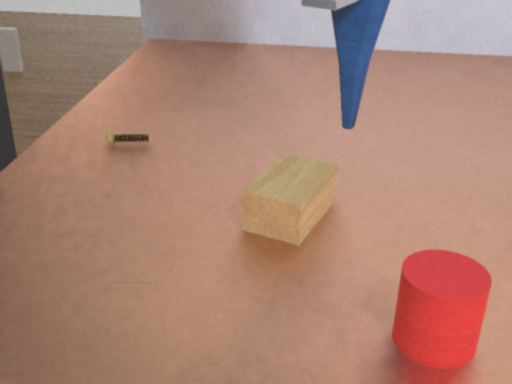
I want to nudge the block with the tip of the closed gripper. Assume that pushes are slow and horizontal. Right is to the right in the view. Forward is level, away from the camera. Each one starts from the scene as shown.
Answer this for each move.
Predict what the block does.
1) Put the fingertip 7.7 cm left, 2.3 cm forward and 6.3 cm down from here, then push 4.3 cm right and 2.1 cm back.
It slides, and turns clockwise by about 20° (seen from above).
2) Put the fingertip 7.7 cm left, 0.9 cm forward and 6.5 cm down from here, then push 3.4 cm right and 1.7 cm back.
It slides along with almost no turn.
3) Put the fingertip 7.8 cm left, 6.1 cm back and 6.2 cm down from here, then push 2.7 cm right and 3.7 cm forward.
It slides along with almost no turn.
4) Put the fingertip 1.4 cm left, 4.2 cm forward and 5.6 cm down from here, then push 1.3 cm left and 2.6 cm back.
It slides along with almost no turn.
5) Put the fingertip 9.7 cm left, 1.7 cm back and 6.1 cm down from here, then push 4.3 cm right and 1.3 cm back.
It slides, and turns counterclockwise by about 25° (seen from above).
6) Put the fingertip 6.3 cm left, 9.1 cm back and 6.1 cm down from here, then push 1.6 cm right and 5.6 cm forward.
It slides along with almost no turn.
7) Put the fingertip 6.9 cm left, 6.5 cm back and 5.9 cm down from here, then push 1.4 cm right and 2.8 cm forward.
It slides along with almost no turn.
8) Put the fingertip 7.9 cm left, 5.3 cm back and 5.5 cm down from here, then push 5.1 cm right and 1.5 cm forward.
It slides, and turns counterclockwise by about 30° (seen from above).
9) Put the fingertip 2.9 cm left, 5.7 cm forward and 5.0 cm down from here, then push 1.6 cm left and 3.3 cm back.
It slides, and turns counterclockwise by about 10° (seen from above).
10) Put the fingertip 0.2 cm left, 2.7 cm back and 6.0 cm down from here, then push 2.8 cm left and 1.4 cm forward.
It slides along with almost no turn.
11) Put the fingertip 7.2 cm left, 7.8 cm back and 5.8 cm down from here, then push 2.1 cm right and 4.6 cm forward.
It slides along with almost no turn.
